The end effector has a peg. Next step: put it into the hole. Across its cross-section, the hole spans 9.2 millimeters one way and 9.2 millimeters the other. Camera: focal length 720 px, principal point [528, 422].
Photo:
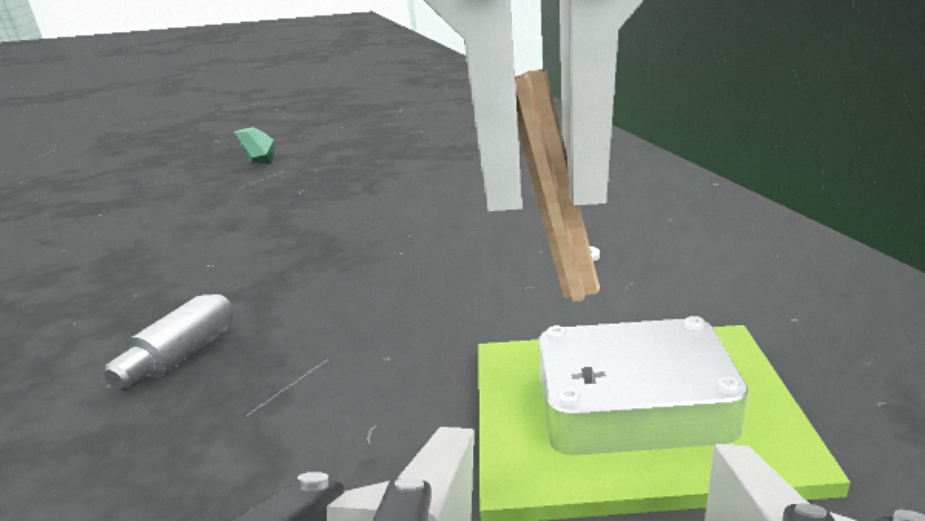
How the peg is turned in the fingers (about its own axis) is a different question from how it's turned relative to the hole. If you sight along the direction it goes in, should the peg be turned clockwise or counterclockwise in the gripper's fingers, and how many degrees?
Counterclockwise, 20 degrees

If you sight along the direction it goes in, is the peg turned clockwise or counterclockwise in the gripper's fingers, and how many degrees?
Clockwise, 20 degrees

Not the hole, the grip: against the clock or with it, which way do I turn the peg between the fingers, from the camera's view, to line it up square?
against

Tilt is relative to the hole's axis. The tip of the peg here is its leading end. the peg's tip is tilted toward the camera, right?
yes

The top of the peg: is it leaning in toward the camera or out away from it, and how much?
Out away from the camera, 3 degrees

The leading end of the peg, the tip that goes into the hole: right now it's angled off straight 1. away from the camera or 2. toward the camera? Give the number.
2

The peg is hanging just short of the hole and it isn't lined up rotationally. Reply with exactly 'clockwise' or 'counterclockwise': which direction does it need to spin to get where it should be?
counterclockwise

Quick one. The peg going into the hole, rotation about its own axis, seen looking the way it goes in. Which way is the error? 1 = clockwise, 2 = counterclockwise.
1

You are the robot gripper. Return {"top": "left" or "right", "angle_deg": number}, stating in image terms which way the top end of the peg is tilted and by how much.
{"top": "left", "angle_deg": 13}

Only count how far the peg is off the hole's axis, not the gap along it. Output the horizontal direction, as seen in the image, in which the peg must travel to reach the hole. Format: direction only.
right

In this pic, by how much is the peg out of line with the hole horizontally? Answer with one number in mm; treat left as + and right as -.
+1.5 mm

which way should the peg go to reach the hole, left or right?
right
